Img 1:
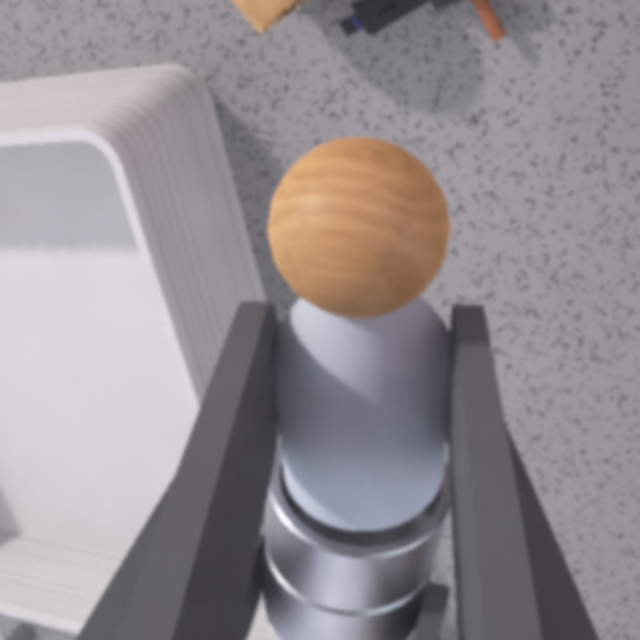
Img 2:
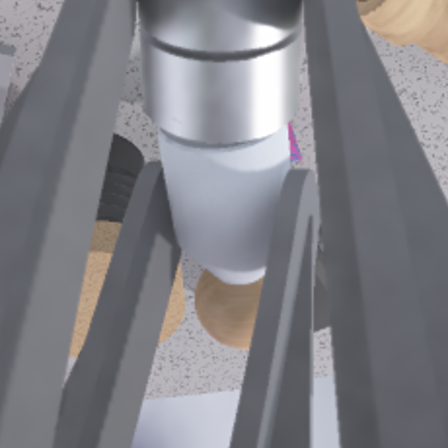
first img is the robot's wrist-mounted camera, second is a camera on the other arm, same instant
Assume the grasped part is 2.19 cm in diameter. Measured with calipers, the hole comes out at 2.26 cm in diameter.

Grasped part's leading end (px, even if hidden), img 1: [364, 466]
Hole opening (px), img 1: [361, 478]
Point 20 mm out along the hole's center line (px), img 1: [375, 383]
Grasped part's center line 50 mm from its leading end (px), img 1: [358, 171]
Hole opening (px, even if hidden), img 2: [221, 100]
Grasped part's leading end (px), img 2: [220, 114]
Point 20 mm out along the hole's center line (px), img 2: [222, 196]
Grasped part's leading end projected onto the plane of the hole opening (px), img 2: [220, 100]
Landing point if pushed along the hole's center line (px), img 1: [362, 478]
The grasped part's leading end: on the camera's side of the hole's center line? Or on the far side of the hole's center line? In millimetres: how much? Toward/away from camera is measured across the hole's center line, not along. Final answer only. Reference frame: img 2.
0.0 mm
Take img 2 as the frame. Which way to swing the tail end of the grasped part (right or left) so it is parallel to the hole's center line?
Left
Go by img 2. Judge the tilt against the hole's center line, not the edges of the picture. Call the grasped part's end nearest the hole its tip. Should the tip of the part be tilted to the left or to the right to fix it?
The tip should be tilted to the right.
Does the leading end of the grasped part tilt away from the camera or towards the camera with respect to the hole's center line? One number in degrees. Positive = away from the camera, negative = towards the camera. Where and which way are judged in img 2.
+2
